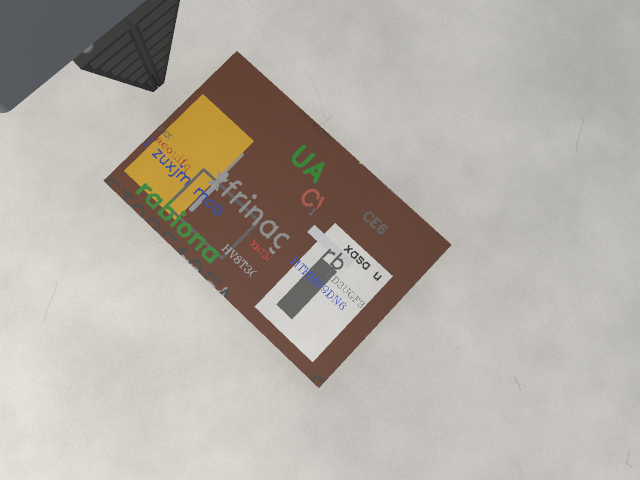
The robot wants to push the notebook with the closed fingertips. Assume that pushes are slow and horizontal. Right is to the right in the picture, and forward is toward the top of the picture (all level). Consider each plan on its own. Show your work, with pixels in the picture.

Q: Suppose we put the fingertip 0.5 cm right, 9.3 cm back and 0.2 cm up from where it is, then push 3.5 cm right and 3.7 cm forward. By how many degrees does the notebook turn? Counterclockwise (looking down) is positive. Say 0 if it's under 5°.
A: Center of mass: (276, 215)
Path: (157, 284) to (238, 201)
Looking along the push, its line passes 1.6 cm left of the center of mass.
Pushing on the left turns it clockwise.
Answer: -16

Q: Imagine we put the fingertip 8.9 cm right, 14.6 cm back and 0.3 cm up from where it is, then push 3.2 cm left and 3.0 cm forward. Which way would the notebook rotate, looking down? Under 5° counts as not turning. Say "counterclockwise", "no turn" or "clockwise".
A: Center of mass: (276, 215)
Path: (351, 410) to (276, 338)
Looking along the push, its line passes 3.9 cm left of the center of mass.
Pushing on the left turns it clockwise.
Answer: clockwise
